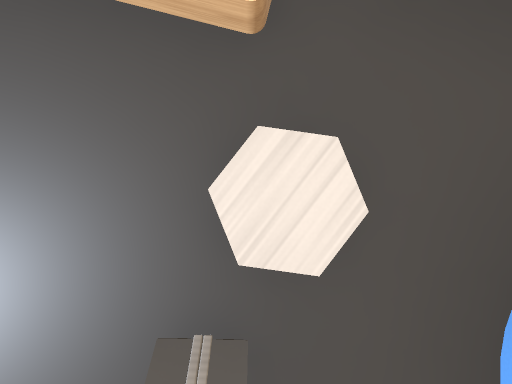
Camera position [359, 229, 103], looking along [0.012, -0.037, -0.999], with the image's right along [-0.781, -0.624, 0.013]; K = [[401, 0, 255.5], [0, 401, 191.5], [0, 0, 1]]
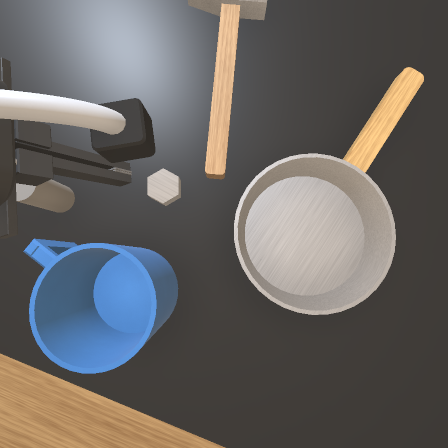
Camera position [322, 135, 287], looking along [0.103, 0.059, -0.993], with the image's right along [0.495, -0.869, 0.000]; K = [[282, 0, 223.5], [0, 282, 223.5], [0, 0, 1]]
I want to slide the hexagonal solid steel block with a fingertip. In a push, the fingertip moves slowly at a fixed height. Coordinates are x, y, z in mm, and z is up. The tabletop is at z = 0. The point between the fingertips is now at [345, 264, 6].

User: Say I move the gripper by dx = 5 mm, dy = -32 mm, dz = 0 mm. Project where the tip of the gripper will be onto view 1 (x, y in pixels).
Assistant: [270, 239]

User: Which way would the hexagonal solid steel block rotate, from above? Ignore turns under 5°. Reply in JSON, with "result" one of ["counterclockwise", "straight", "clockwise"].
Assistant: {"result": "straight"}

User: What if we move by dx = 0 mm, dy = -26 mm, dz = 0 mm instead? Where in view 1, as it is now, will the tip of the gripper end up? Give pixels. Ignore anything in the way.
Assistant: [273, 271]
